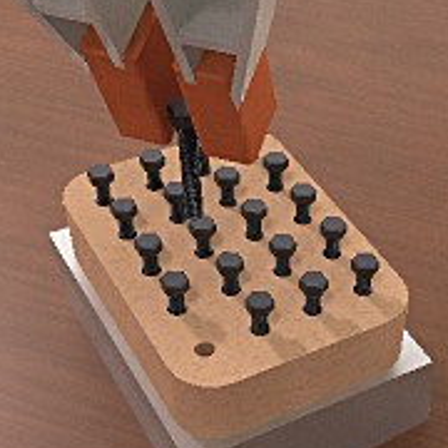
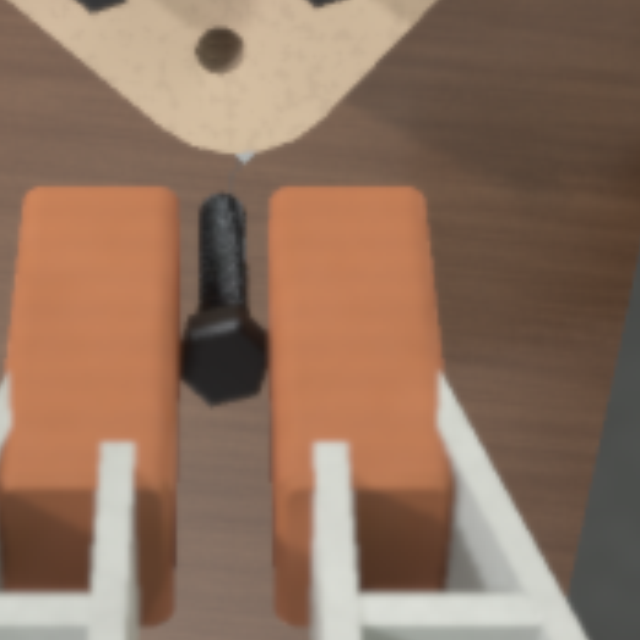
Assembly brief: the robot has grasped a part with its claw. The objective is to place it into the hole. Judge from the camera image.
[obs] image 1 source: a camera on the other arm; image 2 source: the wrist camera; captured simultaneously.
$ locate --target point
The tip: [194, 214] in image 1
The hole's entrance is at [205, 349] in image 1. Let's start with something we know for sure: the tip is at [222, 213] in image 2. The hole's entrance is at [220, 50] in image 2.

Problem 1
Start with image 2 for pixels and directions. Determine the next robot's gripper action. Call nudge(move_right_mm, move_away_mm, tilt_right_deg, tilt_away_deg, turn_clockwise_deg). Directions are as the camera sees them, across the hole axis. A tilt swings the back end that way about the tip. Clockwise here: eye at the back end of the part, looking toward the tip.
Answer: nudge(0.0, -0.2, 0, -1, 0)
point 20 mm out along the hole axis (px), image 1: [198, 267]
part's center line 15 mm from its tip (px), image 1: [187, 135]
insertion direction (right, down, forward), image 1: [-0.06, 0.66, 0.75]
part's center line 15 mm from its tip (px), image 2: [223, 322]
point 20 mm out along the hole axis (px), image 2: [221, 144]
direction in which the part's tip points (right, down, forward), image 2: [-0.01, -0.26, 0.97]
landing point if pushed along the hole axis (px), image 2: [220, 53]
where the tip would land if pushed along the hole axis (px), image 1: [204, 350]
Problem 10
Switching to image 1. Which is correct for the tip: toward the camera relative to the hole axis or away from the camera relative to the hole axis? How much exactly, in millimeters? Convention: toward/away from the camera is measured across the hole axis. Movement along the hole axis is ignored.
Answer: 0.2 mm toward
